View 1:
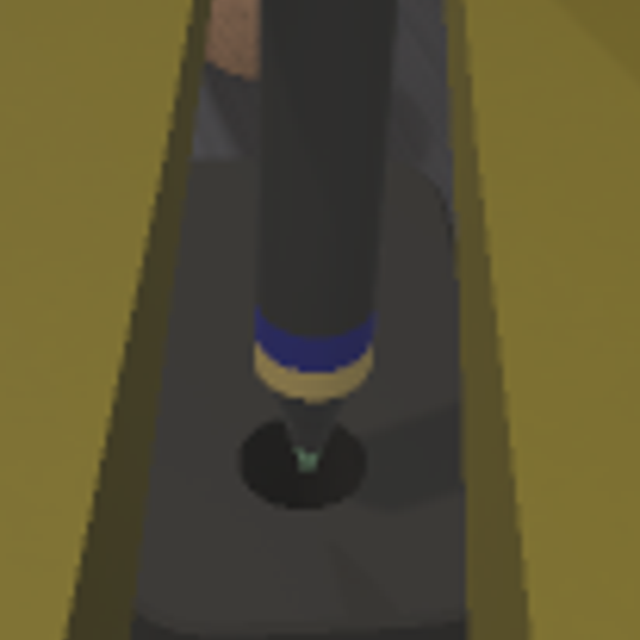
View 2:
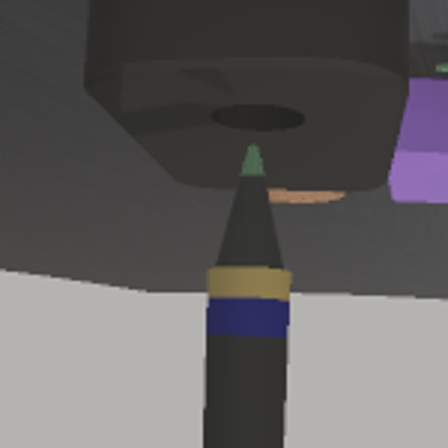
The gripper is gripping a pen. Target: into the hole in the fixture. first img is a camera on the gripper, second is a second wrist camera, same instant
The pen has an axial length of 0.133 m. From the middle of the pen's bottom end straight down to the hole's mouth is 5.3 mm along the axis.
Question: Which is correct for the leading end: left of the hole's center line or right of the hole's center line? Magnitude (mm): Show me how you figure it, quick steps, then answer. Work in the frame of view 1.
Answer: Leading end at (307, 466), hole at (302, 461)
Gap along the axis ≈ 5.3 mm
Pushed straight in, it lands at (306, 498)
Its miss has a component of 5.3 px right
Scale that way ≈ 10.53 px/mm
Offset = 5.3 / 10.53 = 0.5 mm
=> 0.5 mm right
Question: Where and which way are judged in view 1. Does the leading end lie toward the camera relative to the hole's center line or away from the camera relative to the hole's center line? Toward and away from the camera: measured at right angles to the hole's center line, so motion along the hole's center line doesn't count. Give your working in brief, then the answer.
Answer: View 1: leading end at (307, 466), hole at (302, 461)
View 2: leading end at (253, 146), hole at (258, 118)
Let g be the gap along the axis, d the offset away from view 1's camera, and s the offset to the right in view 1
s ≈ 0.5 mm
In view 1 it looks -0.4 mm out along the axis: 0.61 g + 0.79 d = -0.4
In view 2 it looks 3.7 mm out along the axis: 0.96 g + 0.3 d = 3.7
Solving: g = 5.3 mm, d = -4.6 mm
=> Toward
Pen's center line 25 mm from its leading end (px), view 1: (315, 291)
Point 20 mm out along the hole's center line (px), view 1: (308, 331)
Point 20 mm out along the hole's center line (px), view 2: (253, 263)
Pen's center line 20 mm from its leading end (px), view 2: (248, 300)
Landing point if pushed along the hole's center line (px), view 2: (254, 107)
